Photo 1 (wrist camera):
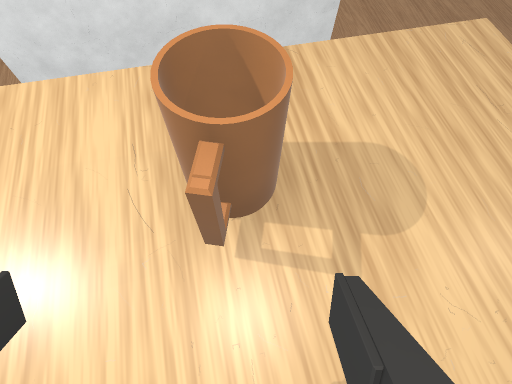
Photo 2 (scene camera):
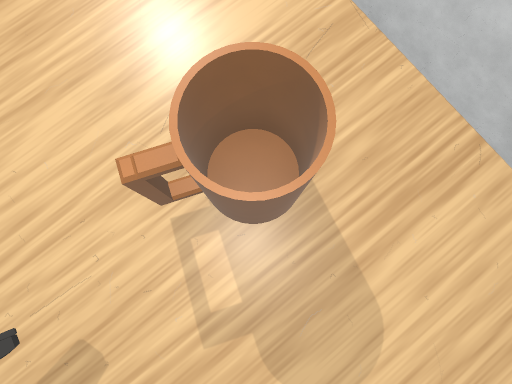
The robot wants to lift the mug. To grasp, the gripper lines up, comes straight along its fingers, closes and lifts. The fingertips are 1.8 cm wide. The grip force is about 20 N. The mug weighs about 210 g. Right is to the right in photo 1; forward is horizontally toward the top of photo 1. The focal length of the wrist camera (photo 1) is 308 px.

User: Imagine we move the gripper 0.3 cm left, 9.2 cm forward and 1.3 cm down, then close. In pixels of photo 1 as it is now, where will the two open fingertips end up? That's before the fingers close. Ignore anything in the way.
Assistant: (103, 91) and (296, 93)

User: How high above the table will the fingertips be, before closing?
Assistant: 10.3 cm

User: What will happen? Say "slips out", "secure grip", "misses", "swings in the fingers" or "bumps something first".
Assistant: slips out
